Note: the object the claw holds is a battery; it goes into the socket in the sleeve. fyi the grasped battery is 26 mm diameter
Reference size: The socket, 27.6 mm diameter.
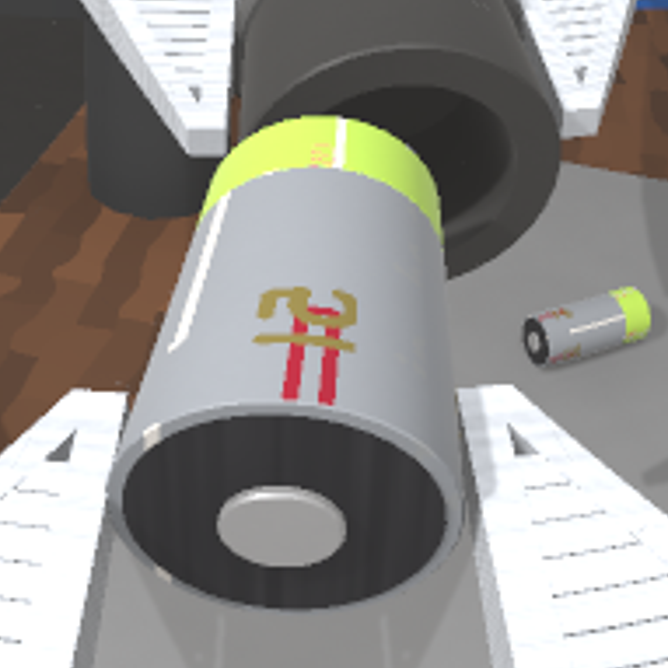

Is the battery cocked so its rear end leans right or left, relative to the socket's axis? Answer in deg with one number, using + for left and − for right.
4
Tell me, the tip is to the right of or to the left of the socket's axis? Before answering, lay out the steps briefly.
Tip at (323, 213), socket at (400, 179)
Gap along the axis ≈ 4.9 mm
Pushed straight in, it lands at (321, 188)
Its miss has a component of 79.7 px left
Scale that way ≈ 8.66 px/mm
Offset = 79.7 / 8.66 = 9.2 mm
Final answer: left
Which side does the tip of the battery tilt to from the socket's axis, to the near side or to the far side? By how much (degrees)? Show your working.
Tip at (323, 213)
50 mm back along its center line: (282, 522)
If it were straight, that would be at (341, 576)
The difference has a component of 51.0 px to the near side
At about 6.36 px/mm, that's 51.0 / 6.36 = 8.0 mm
Its rear end leans asin(8.0 / 50) = 9° that way, so its tip points to the far side
Final answer: far side, 9°
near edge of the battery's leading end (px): (312, 115)
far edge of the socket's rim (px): (408, 262)
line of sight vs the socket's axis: 38°
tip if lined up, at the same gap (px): (405, 204)
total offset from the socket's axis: 9.2 mm
